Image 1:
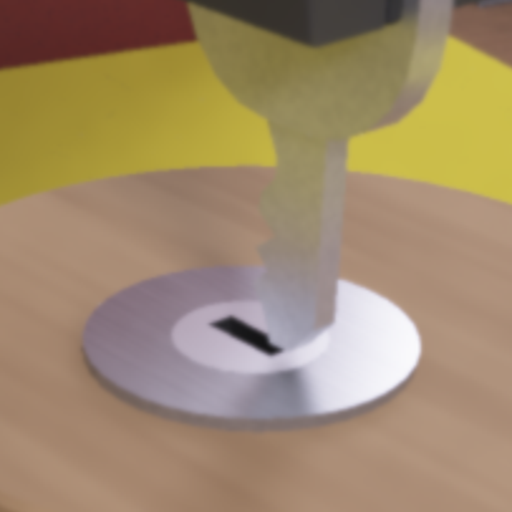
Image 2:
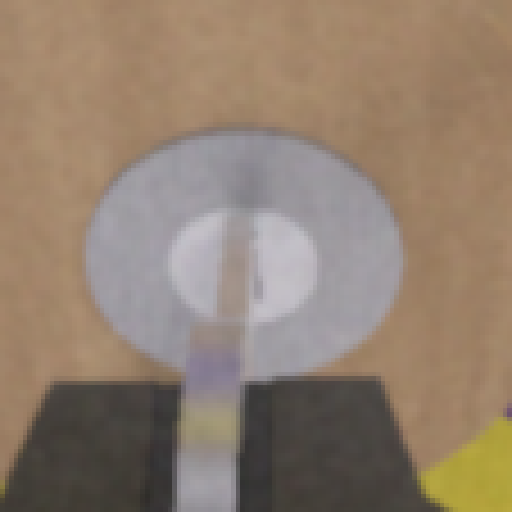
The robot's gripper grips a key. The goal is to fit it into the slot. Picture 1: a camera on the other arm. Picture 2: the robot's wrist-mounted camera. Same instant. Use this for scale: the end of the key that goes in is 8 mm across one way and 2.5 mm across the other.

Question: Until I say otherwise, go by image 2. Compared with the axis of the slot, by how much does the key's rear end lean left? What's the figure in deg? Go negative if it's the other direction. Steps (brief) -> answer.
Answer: Tip at [242, 232]
30 mm back along its center line: [225, 494]
If it were straight, that would be at [233, 490]
The difference has a component of 7.9 px left
At about 14.11 px/mm, that's 7.9 / 14.11 = 0.6 mm
Its rear end leans asin(0.6 / 30) = 1° that way, so its tip points right
So: +1
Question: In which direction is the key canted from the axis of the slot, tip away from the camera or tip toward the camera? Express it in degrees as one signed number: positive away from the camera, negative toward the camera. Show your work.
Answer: Tip at [242, 232]
30 mm back along its center line: [225, 494]
If it were straight, that would be at [233, 490]
The difference has a component of 4.4 px away from the camera
At about 9.04 px/mm, that's 4.4 / 9.04 = 0.5 mm
Its rear end leans asin(0.5 / 30) = 1° that way, so its tip points toward the camera
So: -1
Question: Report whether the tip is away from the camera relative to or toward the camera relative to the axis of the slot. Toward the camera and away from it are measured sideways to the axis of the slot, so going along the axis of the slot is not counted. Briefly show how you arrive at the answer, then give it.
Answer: Image 2: tip at [242, 232], slot at [243, 267]
Image 1: tip at [290, 343], slot at [250, 336]
Let g be the gap along the axis, d the offset away from image 2's camera, and s the offset to the right in image 2
s ≈ -0.2 mm
In image 2 it looks -3.2 mm out along the axis: 0.63 g + 0.78 d = -3.2
In image 1 it looks -0.5 mm out along the axis: 0.9 g + 0.34 d - 0.28 s = -0.5
Solving: g = 1.3 mm, d = -5.2 mm
So: Toward
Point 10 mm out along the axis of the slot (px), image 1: [254, 228]
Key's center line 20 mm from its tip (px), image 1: [303, 111]
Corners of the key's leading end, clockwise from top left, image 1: [270, 342], [291, 334], [310, 344], [289, 352]
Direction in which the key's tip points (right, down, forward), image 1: [-0.02, 0.80, 0.59]
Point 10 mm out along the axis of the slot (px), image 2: [240, 339]
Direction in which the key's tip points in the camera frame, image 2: [0.00, -0.74, 0.67]
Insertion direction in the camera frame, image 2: [-0.01, -0.73, 0.68]
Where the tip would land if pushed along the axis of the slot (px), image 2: [243, 223]
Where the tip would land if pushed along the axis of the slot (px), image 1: [289, 357]
